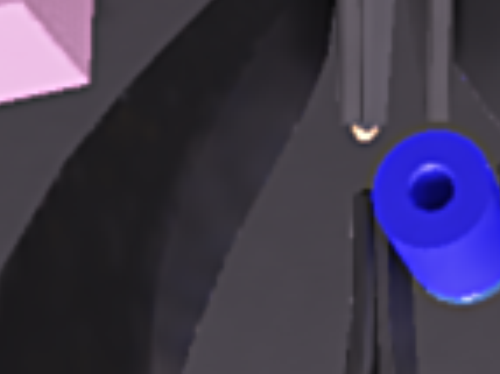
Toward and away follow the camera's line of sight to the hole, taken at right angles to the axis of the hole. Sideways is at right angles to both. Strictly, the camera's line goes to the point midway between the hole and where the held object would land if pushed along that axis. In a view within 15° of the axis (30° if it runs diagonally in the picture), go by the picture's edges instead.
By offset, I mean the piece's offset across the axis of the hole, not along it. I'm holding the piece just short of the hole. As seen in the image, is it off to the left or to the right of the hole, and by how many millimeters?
To the left, 5.6 mm
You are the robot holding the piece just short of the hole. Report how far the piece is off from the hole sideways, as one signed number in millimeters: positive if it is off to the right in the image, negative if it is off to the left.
-5.6 mm
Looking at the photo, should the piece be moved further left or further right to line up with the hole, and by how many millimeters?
Further right, 5.6 mm
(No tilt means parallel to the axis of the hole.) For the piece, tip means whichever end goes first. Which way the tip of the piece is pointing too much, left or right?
It points too much to the left.
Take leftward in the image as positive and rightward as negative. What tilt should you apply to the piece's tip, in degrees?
-16°
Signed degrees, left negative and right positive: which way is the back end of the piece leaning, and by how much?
+16°
